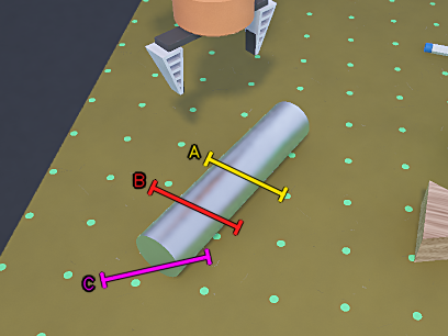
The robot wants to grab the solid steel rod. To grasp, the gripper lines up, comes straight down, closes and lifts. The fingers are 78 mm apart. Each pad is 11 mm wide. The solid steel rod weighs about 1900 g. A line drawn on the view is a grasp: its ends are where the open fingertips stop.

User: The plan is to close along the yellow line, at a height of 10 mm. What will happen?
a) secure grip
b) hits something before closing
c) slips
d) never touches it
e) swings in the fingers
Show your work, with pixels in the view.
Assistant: Open fingertips: (208, 158) and (283, 194)
Way in: clear.
The fingers overlap it by 31 mm from their tips.
Width at the pads: 40 mm
Once gripped, the pads press on it head-on.
Weight: about 1900 g
Center of mass: (231, 180), 19 mm horizontally from the middle of where it's gripped
That's more twist than the pads can resist.
Answer: e
